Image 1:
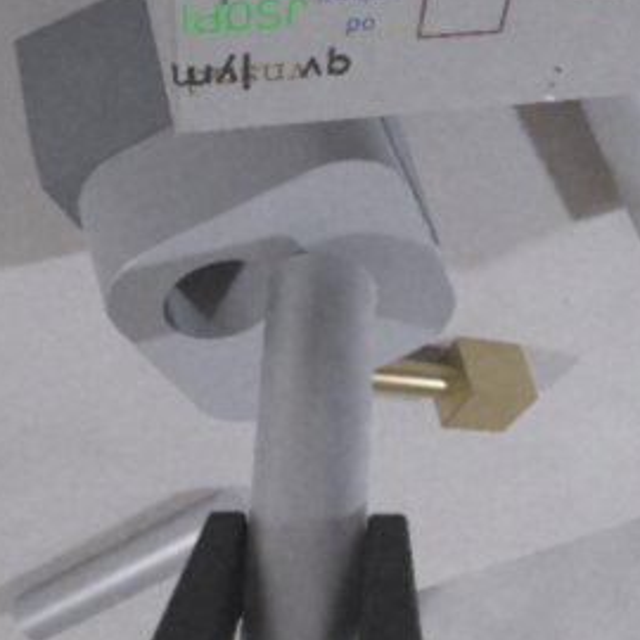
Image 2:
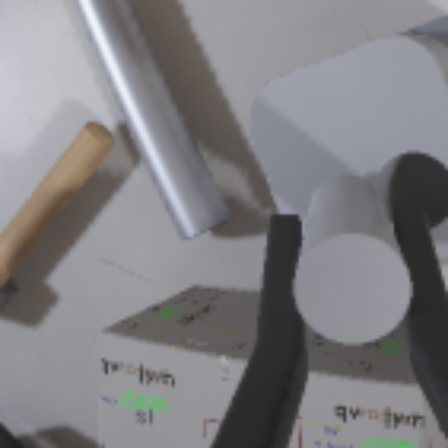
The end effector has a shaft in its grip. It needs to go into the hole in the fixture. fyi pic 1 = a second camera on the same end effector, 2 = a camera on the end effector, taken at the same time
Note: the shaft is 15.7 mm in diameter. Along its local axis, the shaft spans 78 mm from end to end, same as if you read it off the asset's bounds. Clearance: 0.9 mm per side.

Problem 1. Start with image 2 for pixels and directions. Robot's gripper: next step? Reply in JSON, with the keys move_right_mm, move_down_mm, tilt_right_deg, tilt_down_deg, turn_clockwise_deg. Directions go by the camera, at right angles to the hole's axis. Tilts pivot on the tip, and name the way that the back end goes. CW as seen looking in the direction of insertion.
{"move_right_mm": 13.9, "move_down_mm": -4.1, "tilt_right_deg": -19, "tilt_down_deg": 2, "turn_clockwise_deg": 0}

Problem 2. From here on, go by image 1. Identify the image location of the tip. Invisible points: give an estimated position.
(321, 287)

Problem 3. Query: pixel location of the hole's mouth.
(222, 301)

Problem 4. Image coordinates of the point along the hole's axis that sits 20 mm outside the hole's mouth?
(257, 411)

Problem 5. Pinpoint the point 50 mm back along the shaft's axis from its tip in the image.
(303, 608)

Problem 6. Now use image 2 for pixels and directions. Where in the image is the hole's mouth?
(415, 192)

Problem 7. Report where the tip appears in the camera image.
(346, 210)

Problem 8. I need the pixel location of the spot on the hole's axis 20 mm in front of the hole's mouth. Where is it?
(389, 207)

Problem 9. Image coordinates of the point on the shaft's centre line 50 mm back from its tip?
(349, 252)

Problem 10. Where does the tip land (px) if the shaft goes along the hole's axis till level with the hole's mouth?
(352, 207)

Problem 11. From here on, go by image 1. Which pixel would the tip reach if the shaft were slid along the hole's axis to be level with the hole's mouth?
(313, 264)
